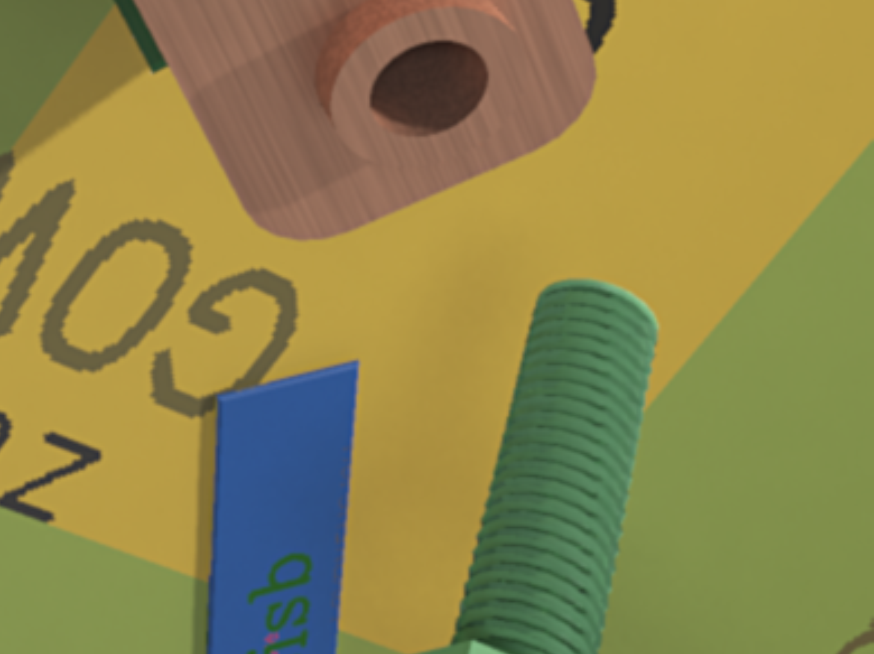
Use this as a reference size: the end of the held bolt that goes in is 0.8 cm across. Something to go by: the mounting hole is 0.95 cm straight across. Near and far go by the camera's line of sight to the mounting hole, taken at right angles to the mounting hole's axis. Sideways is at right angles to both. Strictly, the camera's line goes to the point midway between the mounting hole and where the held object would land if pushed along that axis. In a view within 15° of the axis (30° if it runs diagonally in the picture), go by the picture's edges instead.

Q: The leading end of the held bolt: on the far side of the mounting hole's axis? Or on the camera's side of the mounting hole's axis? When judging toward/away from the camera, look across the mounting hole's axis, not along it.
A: far side

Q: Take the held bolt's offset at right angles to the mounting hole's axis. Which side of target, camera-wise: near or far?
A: Far.

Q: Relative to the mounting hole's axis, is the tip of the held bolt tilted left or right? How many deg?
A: 33° right

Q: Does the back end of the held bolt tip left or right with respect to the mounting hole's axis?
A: left

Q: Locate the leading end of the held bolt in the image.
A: (596, 315)

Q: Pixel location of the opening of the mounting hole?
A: (428, 89)

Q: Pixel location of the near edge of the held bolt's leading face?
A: (576, 276)

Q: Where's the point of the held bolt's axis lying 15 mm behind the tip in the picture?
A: (557, 496)

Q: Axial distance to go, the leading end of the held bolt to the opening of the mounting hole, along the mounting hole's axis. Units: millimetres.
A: 25.8 mm
